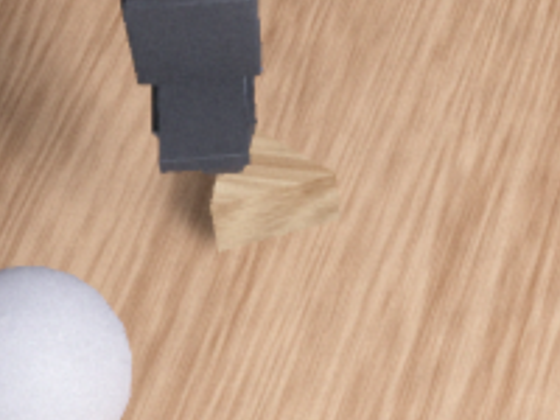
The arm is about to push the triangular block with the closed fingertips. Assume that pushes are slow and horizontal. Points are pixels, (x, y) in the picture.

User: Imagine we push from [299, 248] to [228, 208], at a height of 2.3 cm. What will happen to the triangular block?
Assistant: It slides, and turns clockwise by about 25° (seen from above).

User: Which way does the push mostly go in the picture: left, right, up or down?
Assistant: left
